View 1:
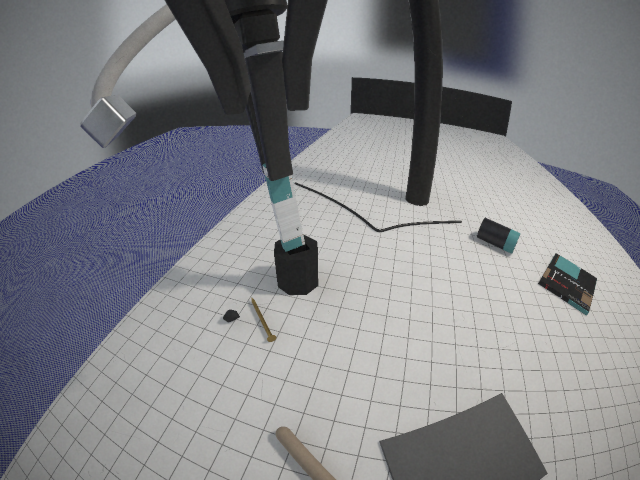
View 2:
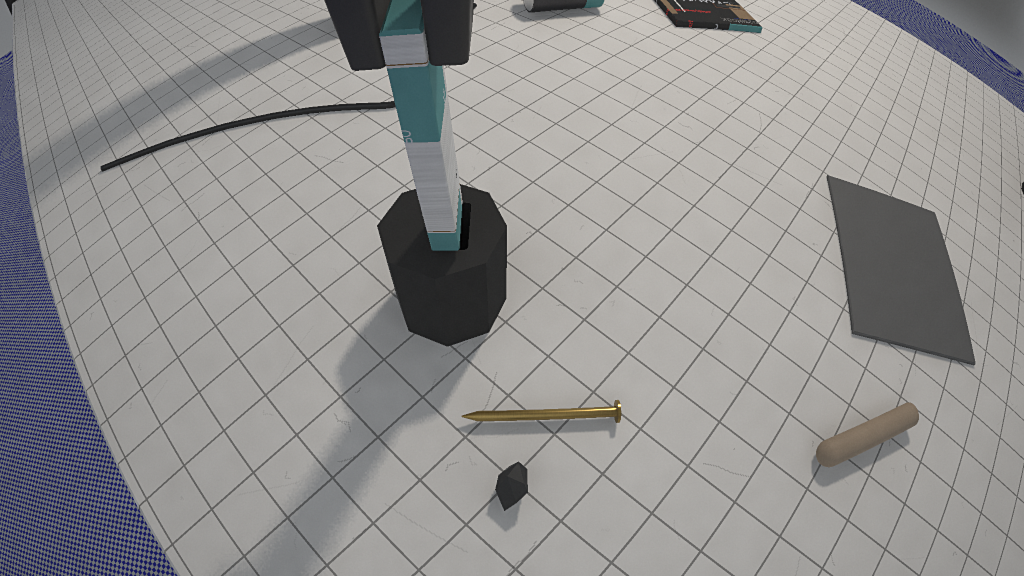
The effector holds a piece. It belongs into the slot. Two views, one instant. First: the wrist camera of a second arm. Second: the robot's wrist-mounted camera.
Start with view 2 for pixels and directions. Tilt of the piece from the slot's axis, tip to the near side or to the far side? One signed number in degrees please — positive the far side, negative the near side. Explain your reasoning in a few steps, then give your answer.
If it were straight, the piece would be seen about 42° from end-on
It's seen about 35° from end-on
Its tail end leans 42 - 35 = 7° to the near side, so its tip points to the far side
Final answer: +7

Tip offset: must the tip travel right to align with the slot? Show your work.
Tip at (447, 225), slot at (455, 225)
Gap along the axis ≈ 3.5 mm
Pushed straight in, it lands at (448, 232)
Its miss has a component of 7.3 px left
Scale that way ≈ 2.78 px/mm
Offset = 7.3 / 2.78 = 2.6 mm
Final answer: Yes

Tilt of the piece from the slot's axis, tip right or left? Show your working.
Tip at (447, 225)
50 mm back along its center line: (428, 125)
If it were straight, that would be at (434, 110)
The difference has a component of 7.4 px left
At about 3.56 px/mm, that's 7.4 / 3.56 = 2.1 mm
Its tail end leans asin(2.1 / 50) = 2° that way, so its tip points right
Final answer: Right

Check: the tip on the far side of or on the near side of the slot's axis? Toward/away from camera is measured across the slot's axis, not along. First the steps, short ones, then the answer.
View 2: tip at (447, 225), slot at (455, 225)
View 1: tip at (293, 246), slot at (297, 249)
Let g be the gap along the axis, d the offset away from view 2's camera, and s the offset to the right in view 2
s ≈ -2.6 mm
In view 2 it looks 0.2 mm out along the axis: 0.67 g + 0.74 d + 0.01 s = 0.2
In view 1 it looks -3.8 mm across the axis (right is positive): 0.87 d + 0.5 s = -3.8
Solving: g = 3.5 mm, d = -2.9 mm
Final answer: Near side
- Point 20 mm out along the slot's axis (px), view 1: (297, 232)
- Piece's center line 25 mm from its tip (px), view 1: (289, 225)
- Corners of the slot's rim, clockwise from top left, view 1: (285, 249), (306, 243), (310, 249), (289, 255)
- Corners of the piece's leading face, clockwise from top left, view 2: (438, 202), (460, 202), (457, 249), (434, 249)
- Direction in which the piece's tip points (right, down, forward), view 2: [0.00, 0.45, 0.89]
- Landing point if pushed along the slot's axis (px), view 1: (294, 249)
